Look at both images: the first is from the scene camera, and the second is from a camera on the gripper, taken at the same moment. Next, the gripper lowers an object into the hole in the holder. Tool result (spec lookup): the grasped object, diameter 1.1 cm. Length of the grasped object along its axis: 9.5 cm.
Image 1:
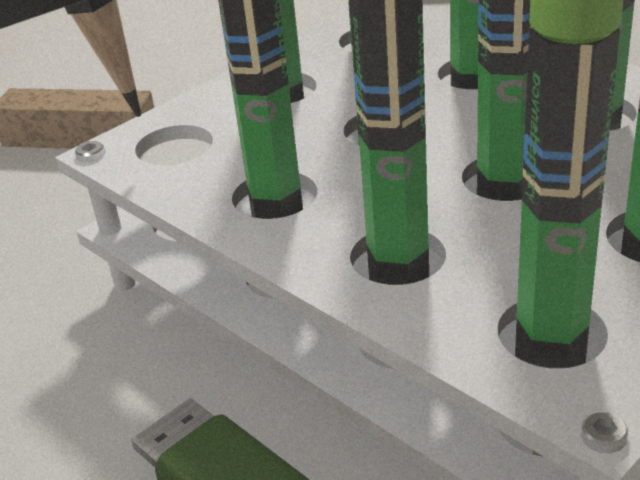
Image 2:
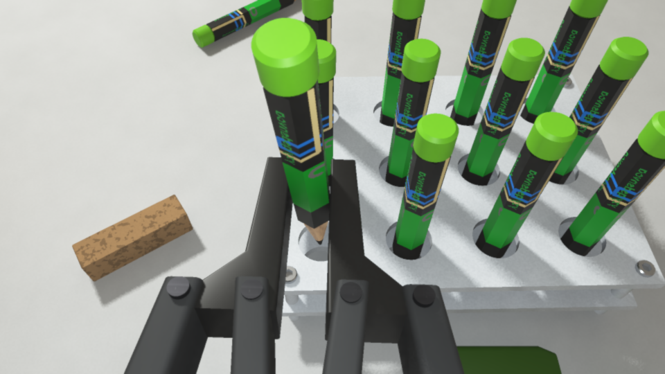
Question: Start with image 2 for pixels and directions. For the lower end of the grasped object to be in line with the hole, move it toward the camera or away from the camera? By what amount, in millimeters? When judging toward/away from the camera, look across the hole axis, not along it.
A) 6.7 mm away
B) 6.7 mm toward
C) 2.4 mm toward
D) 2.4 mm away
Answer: A
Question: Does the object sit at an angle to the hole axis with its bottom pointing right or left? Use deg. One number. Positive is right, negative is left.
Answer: 3
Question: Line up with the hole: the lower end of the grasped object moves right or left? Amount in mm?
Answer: Right, 0.4 mm
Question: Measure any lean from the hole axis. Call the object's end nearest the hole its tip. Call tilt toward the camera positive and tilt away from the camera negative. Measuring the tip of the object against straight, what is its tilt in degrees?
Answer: -8°
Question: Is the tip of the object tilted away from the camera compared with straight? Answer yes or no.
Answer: yes
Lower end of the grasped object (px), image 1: (138, 115)
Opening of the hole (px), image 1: (173, 144)
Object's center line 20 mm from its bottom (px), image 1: (103, 29)
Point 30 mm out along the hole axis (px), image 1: (147, 11)
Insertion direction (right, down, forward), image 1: [0.08, 0.80, 0.59]
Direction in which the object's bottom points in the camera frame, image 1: [0.22, 0.74, 0.63]
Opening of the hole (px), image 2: (321, 240)
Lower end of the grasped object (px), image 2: (320, 243)
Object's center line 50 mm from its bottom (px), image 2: (307, 170)
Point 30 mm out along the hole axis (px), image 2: (320, 192)
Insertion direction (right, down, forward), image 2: [-0.01, 0.58, 0.81]
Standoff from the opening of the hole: 9.9 mm
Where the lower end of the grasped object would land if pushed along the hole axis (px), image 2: (320, 257)
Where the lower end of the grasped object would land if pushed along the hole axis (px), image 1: (148, 157)
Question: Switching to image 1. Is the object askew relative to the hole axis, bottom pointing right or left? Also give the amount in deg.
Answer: Right, 9°
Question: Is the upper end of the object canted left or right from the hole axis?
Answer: Left
